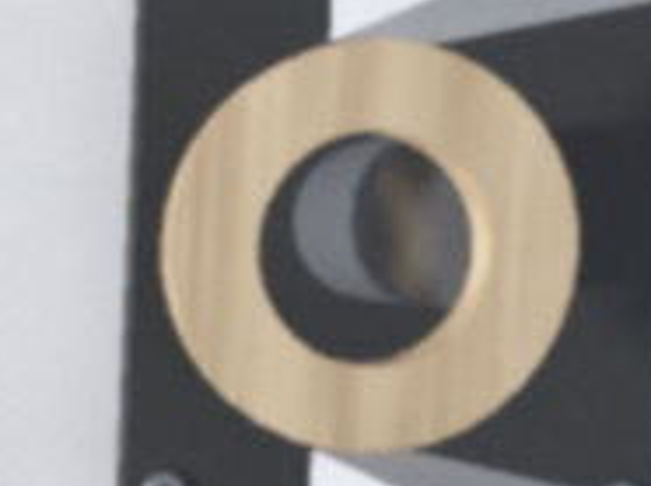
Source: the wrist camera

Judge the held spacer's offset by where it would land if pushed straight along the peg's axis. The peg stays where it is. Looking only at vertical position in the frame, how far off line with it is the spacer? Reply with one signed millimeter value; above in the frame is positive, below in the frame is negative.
-3.0 mm
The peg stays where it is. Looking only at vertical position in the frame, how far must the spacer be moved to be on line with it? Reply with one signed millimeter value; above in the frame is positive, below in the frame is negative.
+3.0 mm
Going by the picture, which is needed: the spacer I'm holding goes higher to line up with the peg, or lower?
higher
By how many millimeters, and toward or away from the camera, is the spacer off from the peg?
12.3 mm toward the camera.
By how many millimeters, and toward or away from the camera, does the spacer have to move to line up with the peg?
12.3 mm away from the camera.
